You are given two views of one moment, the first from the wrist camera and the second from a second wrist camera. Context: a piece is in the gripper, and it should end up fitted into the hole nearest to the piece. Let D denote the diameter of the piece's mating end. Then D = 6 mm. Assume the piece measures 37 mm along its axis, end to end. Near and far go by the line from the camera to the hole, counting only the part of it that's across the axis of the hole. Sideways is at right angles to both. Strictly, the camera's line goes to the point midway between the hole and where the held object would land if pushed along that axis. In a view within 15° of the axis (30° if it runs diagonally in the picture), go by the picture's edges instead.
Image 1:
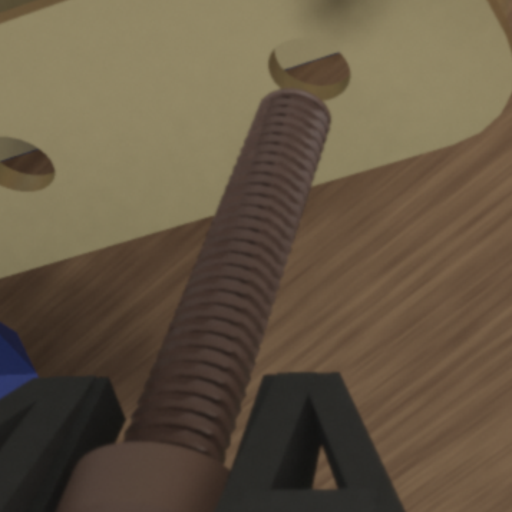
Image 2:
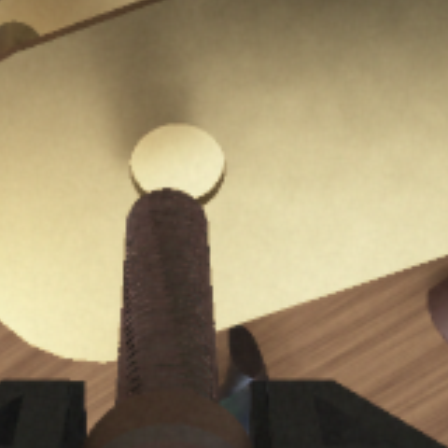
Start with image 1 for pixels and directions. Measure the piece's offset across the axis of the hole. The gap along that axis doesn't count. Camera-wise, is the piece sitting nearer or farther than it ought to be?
nearer

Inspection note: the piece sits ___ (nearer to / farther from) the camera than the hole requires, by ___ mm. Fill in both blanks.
Nearer to, 1.5 mm
